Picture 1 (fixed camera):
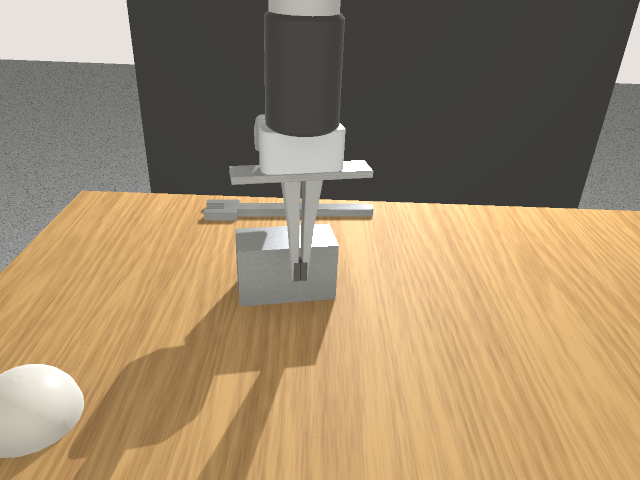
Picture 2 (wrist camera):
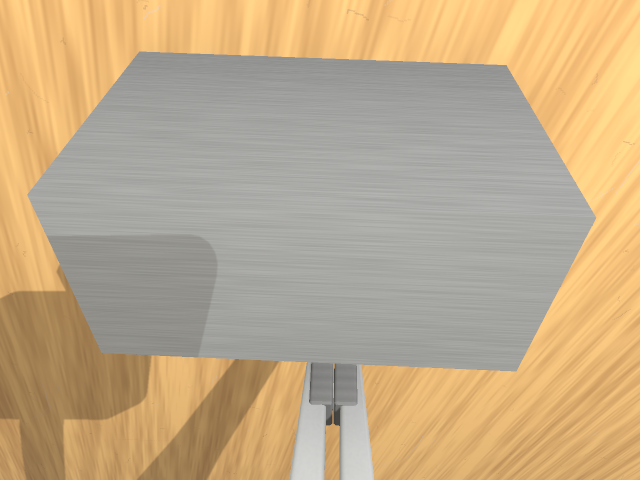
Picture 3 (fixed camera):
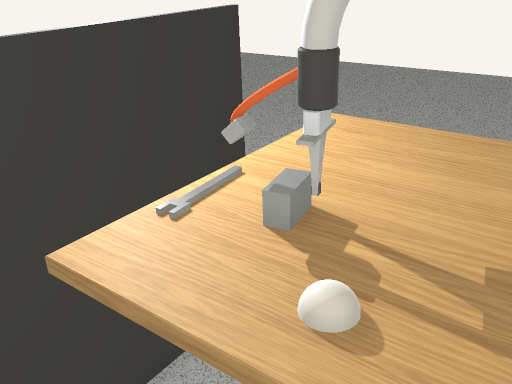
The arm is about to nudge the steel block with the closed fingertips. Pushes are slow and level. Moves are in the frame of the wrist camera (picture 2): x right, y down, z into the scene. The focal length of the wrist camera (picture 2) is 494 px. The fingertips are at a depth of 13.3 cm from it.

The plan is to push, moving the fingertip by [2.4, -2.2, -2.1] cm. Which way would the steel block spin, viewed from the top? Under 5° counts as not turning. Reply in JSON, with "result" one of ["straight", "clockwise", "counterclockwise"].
{"result": "counterclockwise"}
